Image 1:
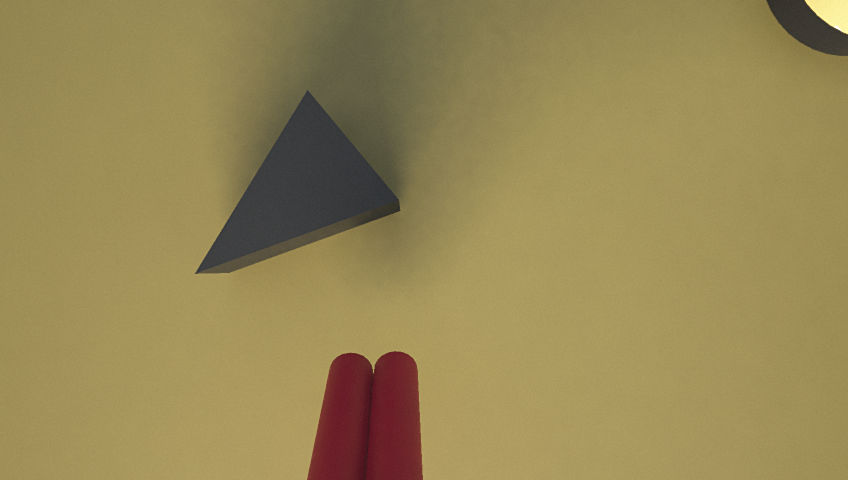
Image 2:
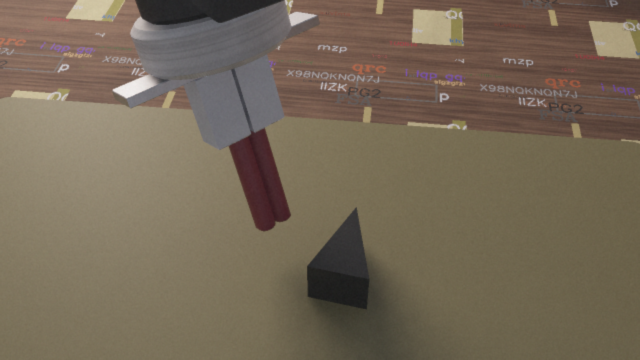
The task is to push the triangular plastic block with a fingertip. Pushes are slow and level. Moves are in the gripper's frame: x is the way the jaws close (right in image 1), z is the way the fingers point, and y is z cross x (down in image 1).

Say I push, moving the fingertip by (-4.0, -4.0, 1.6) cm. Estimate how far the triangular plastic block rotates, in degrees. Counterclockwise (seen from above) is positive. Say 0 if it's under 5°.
-39

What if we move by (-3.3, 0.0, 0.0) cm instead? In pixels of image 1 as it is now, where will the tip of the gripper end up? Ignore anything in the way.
(250, 379)

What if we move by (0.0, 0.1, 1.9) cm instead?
(376, 344)

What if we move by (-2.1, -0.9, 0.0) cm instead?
(292, 348)

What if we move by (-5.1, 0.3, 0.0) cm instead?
(185, 392)

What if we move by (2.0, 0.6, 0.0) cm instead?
(447, 393)
